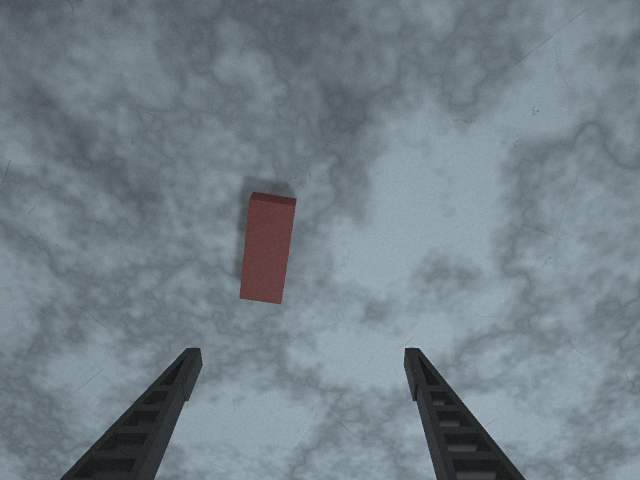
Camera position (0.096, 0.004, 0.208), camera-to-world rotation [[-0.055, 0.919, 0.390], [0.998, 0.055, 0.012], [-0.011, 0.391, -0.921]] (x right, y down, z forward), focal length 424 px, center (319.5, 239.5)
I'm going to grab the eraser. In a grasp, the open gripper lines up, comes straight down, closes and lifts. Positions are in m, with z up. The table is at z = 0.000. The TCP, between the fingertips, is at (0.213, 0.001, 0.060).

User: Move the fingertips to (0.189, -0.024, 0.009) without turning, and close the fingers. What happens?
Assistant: It's held firmly, and lifts cleanly.
